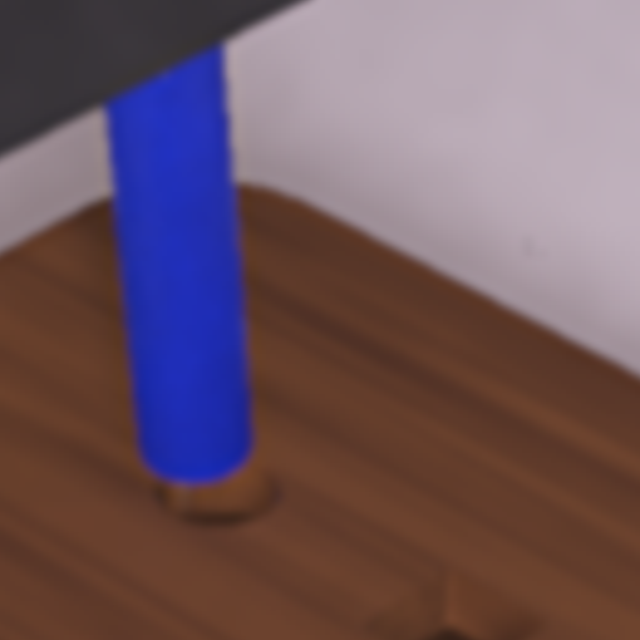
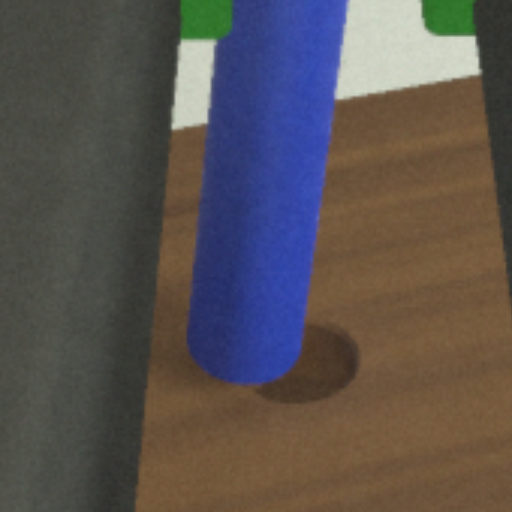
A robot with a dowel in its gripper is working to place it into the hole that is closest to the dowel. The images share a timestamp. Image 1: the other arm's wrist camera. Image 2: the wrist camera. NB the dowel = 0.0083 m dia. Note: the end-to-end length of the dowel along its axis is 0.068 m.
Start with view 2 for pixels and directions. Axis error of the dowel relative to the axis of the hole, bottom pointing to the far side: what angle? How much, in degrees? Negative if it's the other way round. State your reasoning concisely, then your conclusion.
If it were straight, the dowel would be seen about 50° from end-on
It's seen about 44° from end-on
Its top leans 50 - 44 = 6° to the near side, so its bottom points to the far side
Answer: 6

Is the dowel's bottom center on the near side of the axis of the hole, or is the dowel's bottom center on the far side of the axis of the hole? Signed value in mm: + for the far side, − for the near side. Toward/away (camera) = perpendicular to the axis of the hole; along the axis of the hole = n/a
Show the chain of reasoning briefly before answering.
View 2: bottom at [242, 348], hole at [296, 358]
View 1: bottom at [196, 451], hole at [219, 488]
Let g be the gap along the axis, d the offset away from view 2's camera, and s the offset to the right in view 2
s ≈ -3.9 mm
In view 2 it looks 0.8 mm out along the axis: 0.76 g + 0.65 d + 0.01 s = 0.8
In view 1 it looks -1.5 mm across the axis (right is positive): 0.86 d + 0.5 s = -1.5
Solving: g = 0.7 mm, d = 0.5 mm
Answer: 0.5

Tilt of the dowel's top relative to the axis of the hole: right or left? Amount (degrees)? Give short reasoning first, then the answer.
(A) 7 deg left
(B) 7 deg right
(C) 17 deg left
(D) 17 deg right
Bottom at [242, 348]
20 mm back along its center line: [268, 132]
If it were straight, that would be at [233, 111]
The difference has a component of 34.6 px right
At about 14.84 px/mm, that's 34.6 / 14.84 = 2.3 mm
Its top leans asin(2.3 / 20) = 7° that way, so its bottom points left
Answer: B
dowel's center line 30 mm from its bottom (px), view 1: [169, 132]
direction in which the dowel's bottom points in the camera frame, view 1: [0.02, 0.64, 0.77]
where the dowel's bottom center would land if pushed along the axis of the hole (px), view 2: [243, 356]
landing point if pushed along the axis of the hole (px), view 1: [197, 458]

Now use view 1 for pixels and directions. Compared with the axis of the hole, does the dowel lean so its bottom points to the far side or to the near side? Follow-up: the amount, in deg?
far side, 9 deg

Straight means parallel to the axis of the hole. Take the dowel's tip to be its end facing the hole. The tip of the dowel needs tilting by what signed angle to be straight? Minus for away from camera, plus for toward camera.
+9°

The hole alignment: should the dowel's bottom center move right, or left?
right

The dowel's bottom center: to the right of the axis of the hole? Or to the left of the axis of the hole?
left
